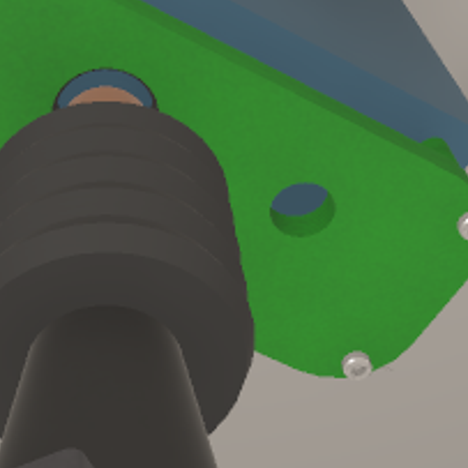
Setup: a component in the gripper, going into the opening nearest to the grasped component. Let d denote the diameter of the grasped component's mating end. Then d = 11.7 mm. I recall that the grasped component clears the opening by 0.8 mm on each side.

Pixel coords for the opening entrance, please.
[105, 115]
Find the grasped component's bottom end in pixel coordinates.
[105, 122]
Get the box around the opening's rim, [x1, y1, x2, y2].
[56, 72, 154, 156]
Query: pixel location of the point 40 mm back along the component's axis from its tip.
[105, 385]
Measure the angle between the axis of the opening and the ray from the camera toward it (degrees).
35 deg
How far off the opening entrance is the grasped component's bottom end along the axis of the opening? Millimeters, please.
1.7 mm
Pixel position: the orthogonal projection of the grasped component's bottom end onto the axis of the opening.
[105, 122]
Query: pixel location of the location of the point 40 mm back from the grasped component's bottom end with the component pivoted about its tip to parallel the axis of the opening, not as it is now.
[105, 385]
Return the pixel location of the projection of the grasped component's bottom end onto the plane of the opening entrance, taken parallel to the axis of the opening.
[105, 115]
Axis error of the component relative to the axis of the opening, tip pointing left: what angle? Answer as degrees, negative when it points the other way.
0
